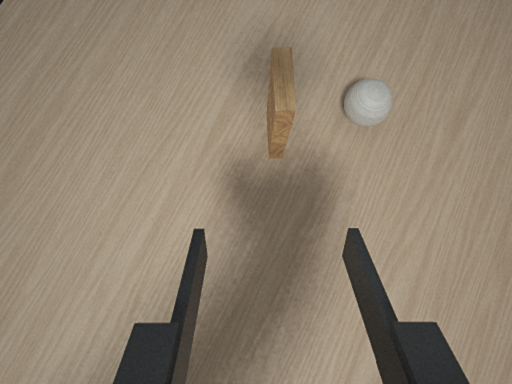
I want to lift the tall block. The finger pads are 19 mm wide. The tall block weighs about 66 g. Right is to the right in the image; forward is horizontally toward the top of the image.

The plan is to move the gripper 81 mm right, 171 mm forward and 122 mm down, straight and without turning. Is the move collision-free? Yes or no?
No
